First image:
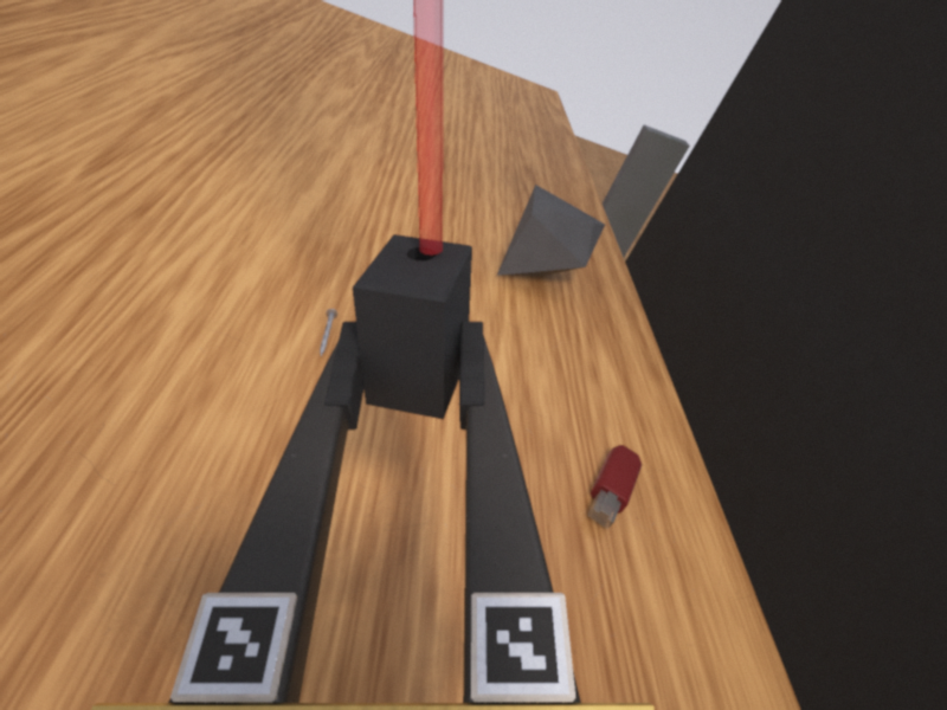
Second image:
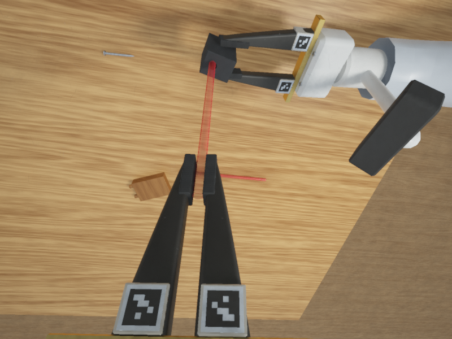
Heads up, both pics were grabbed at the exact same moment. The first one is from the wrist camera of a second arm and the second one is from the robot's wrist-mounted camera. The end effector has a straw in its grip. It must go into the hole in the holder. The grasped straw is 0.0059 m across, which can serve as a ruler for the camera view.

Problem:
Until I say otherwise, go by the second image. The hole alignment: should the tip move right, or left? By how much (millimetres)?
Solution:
0 mm
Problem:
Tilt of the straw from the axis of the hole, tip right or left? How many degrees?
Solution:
Right, 1 degree
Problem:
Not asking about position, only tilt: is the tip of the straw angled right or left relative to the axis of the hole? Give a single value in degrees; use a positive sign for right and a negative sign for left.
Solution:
1
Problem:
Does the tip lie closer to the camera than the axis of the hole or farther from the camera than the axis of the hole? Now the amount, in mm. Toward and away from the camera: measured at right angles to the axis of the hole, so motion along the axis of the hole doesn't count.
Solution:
Closer, 2 mm
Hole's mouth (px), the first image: [421, 253]
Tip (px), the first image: [431, 249]
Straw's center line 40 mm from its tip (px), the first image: [429, 76]
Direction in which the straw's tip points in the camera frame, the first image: [-0.04, 0.79, 0.61]
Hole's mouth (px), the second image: [212, 65]
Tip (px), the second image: [212, 63]
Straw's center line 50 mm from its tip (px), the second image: [208, 95]
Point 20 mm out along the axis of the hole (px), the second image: [211, 77]
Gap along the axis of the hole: 1 mm
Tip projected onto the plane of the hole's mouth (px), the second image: [212, 63]
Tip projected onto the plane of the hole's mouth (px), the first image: [431, 253]
